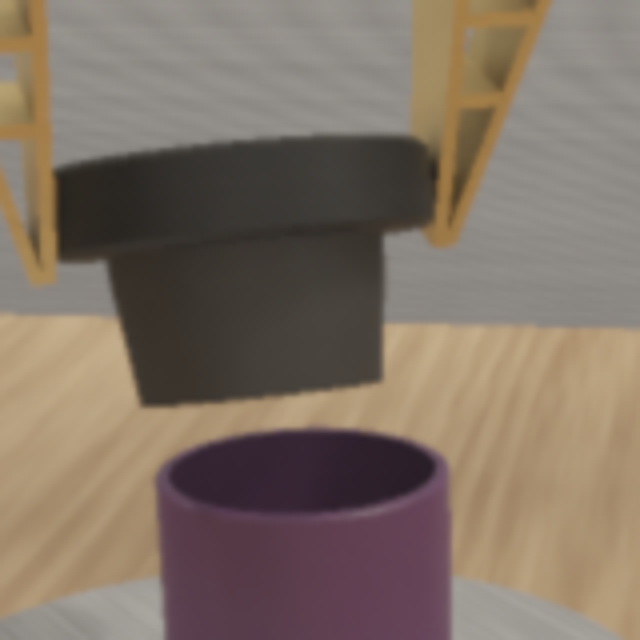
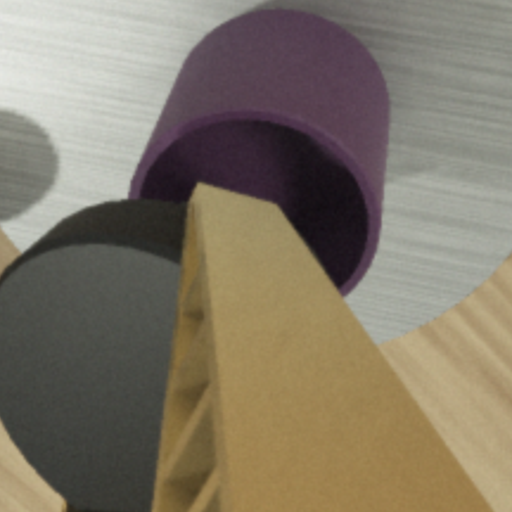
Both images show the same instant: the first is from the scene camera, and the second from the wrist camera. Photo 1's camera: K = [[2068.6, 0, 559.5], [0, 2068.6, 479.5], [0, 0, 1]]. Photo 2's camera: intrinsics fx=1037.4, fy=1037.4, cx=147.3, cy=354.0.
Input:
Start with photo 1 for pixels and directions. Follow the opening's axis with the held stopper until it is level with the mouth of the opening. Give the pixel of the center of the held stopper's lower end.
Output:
[266, 475]
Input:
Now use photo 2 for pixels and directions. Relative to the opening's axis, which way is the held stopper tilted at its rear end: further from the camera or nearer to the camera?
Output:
nearer
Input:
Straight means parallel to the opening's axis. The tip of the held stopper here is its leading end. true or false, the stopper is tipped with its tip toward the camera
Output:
false
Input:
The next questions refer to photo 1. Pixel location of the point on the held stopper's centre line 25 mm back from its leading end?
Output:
[239, 193]
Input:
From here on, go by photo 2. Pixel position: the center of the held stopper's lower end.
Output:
[231, 294]
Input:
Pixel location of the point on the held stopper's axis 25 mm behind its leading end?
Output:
[154, 391]
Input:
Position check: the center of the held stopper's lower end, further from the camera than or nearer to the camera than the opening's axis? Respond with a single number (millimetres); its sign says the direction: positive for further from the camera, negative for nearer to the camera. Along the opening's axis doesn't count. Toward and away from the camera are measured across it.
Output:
+5.1
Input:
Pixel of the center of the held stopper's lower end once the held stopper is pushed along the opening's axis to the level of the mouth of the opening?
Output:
[242, 252]
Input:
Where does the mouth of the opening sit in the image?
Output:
[250, 225]
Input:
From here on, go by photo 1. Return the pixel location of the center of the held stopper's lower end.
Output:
[262, 394]
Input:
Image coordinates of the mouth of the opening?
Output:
[303, 469]
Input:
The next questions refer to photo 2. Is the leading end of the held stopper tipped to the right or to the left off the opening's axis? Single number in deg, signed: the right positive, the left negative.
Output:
+14
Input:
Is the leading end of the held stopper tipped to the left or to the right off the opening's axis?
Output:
right
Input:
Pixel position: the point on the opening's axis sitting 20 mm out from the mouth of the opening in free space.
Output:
[229, 306]
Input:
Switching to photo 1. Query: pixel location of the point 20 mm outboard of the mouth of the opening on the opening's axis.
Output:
[297, 316]
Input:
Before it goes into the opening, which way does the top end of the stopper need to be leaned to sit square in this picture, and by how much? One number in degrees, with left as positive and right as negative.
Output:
-4°
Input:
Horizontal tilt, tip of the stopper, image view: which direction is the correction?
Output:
Left
